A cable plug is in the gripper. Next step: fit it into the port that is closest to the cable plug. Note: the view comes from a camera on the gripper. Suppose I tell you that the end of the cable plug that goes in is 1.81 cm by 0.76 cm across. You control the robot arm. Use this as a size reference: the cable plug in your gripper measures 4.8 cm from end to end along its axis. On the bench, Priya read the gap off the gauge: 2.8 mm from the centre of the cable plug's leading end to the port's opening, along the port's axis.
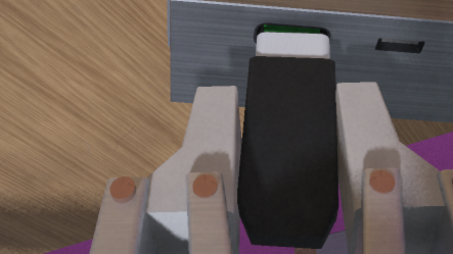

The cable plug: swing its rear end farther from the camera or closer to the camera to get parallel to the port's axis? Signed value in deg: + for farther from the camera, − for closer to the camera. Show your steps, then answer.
Tip at [293, 41]
30 mm back along its center line: [289, 154]
If it were straight, that would be at [296, 146]
The difference has a component of 8.3 px farther from the camera
At about 2.5 px/mm, that's 8.3 / 2.5 = 3.3 mm
Its rear end leans asin(3.3 / 30) = 6° that way, so its tip points closer to the camera
Final answer: -6

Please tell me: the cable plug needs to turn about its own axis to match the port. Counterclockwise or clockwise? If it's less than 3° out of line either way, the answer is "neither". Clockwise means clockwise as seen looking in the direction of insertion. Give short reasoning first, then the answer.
Across its tip, its midline runs from [257, 40] to [329, 42]
Matched to the port, that would run from [257, 37] to [328, 45]
So it's rolled about 8° counterclockwise
Final answer: clockwise

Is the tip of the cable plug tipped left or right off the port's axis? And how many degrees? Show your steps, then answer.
Tip at [293, 41]
30 mm back along its center line: [289, 154]
If it were straight, that would be at [296, 146]
The difference has a component of 7.7 px left
At about 4.65 px/mm, that's 7.7 / 4.65 = 1.7 mm
Its rear end leans asin(1.7 / 30) = 3° that way, so its tip points right
Final answer: right, 3°

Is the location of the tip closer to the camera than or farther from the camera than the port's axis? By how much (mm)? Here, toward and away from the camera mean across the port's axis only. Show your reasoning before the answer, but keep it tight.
Tip at [293, 41], port at [291, 37]
Gap along the axis ≈ 2.8 mm
Pushed straight in, it lands at [292, 32]
Its miss has a component of 4.2 px closer to the camera
Scale that way ≈ 2.62 px/mm
Offset = 4.2 / 2.62 = 1.6 mm
Final answer: closer, 1.6 mm

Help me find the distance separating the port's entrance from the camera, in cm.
14.9 cm

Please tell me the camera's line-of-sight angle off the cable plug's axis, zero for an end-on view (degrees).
55°

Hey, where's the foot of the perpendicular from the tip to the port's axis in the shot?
[292, 45]

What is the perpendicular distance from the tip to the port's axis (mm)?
1.6 mm
